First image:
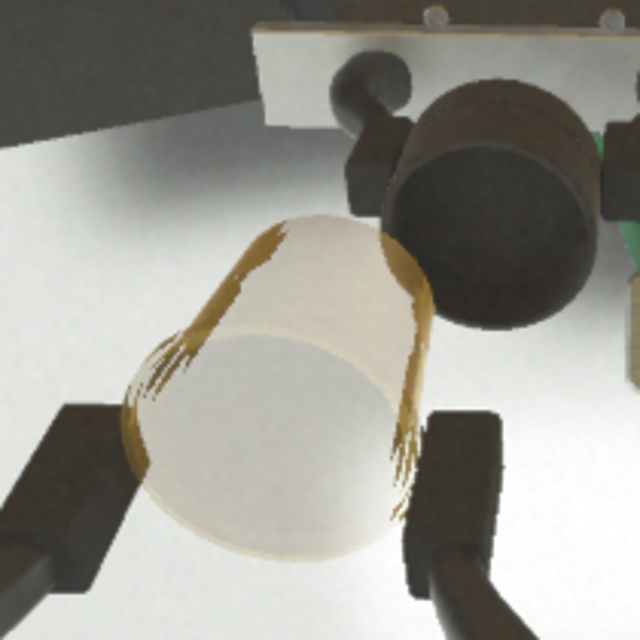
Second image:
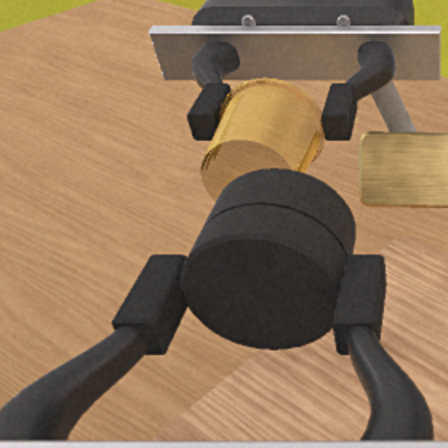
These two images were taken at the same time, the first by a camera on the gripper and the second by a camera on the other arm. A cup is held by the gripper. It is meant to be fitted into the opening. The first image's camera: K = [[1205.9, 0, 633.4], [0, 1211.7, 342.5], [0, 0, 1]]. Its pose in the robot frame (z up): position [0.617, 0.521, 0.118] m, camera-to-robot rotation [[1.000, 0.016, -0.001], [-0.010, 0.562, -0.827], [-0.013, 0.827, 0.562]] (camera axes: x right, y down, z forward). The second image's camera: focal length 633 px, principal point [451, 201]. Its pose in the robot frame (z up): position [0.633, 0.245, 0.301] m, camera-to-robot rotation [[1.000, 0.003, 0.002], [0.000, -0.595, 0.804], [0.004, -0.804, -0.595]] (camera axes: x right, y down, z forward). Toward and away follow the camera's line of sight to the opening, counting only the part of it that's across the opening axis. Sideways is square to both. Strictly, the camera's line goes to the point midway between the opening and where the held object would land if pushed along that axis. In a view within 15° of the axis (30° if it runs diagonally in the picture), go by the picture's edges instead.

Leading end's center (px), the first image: [334, 303]
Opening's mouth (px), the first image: [488, 240]
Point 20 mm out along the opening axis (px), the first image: [472, 310]
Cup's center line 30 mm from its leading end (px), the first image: [275, 447]
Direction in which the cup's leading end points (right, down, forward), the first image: [0.01, -0.55, 0.84]
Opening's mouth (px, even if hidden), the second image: [286, 226]
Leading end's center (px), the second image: [248, 180]
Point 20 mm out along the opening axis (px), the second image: [302, 179]
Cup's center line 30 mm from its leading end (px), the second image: [273, 127]
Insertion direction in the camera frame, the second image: [0.00, 0.58, -0.81]
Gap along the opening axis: 26.9 mm
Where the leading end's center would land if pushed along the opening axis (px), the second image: [219, 242]
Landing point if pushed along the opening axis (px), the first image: [374, 208]
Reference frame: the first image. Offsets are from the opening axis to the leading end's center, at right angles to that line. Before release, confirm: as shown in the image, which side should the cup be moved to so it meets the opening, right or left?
Right
